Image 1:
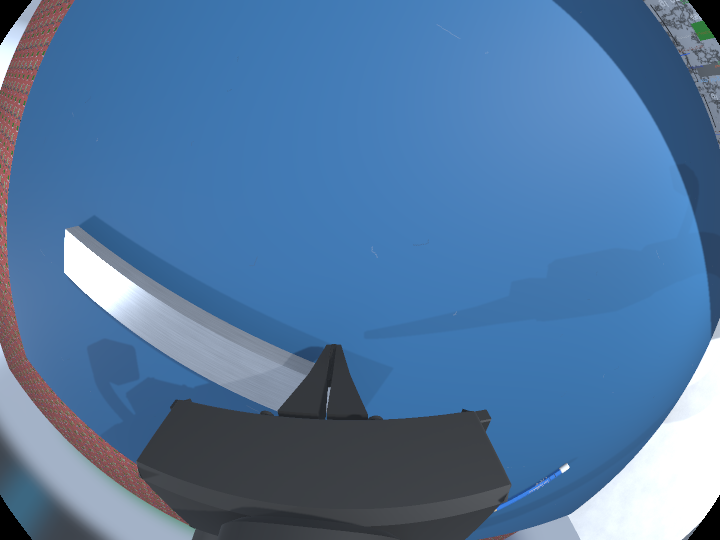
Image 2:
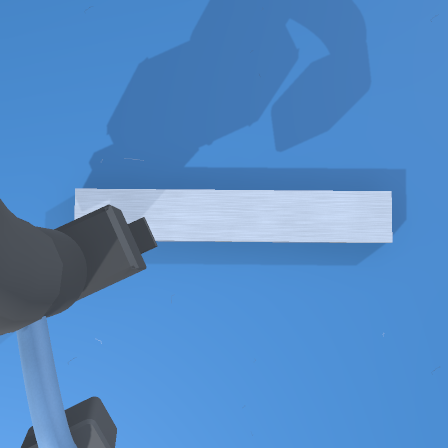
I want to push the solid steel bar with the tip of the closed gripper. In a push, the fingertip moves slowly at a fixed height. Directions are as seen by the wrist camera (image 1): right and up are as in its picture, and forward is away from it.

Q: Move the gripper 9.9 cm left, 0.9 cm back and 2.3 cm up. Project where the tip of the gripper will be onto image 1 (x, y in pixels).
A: (173, 302)

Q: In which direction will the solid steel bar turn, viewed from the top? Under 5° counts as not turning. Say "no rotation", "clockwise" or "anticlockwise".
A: no rotation
